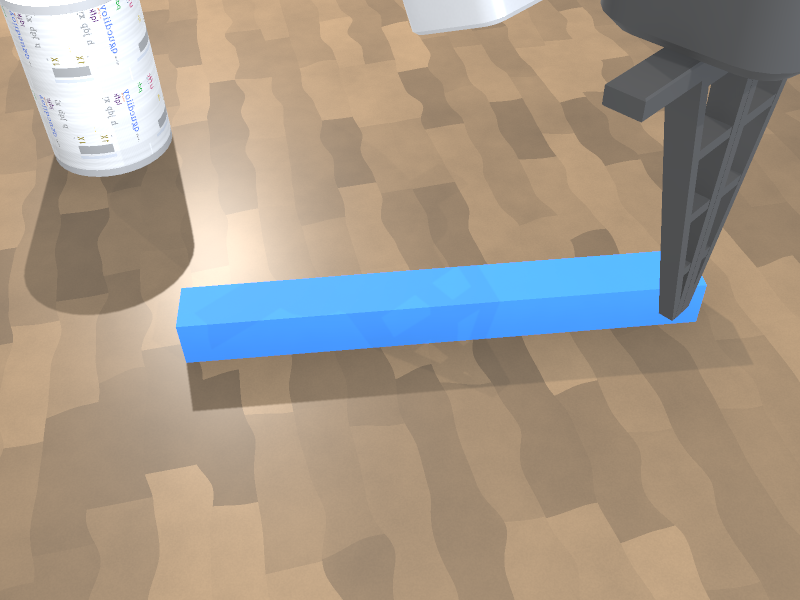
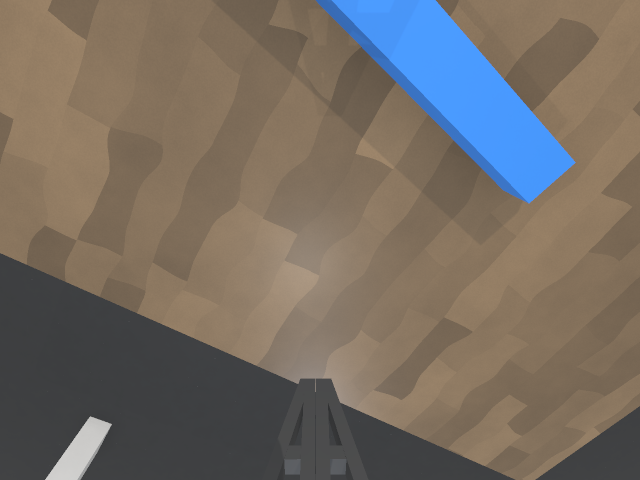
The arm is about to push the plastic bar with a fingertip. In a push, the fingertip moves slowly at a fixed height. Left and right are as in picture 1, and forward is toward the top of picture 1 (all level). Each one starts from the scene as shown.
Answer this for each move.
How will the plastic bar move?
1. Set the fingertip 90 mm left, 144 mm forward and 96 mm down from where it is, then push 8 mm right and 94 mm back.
It slides, and turns counterclockwise by about 30° (seen from above).
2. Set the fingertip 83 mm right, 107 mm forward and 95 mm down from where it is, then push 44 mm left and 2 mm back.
It slides along with almost no turn.
